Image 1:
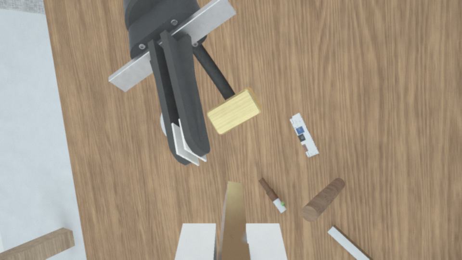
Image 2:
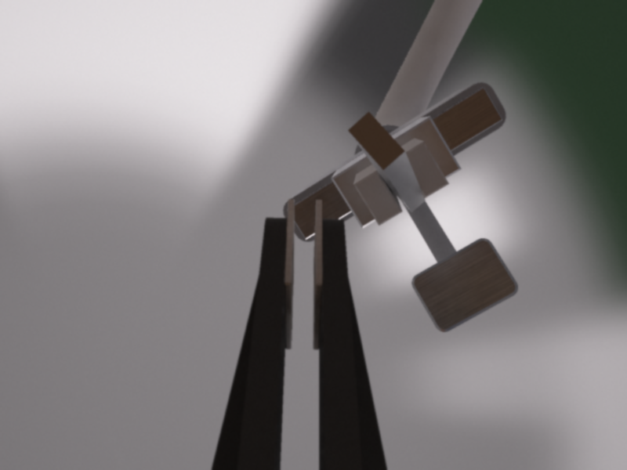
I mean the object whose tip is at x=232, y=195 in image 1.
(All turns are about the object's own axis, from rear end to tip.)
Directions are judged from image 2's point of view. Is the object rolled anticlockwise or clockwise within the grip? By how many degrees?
10.3° anticlockwise
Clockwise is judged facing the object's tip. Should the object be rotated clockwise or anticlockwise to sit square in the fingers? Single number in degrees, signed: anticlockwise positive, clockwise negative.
-10.3
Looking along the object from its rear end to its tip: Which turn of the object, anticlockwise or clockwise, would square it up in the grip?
anticlockwise
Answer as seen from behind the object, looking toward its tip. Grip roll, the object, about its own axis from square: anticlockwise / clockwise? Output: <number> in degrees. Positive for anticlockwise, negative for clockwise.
-10.3
